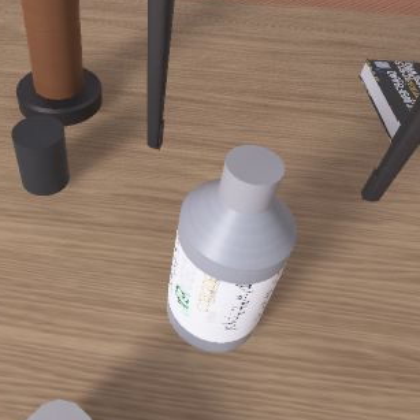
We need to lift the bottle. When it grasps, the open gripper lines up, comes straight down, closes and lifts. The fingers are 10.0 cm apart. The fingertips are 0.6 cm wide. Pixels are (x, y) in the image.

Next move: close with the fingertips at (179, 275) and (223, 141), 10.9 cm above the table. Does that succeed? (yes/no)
no
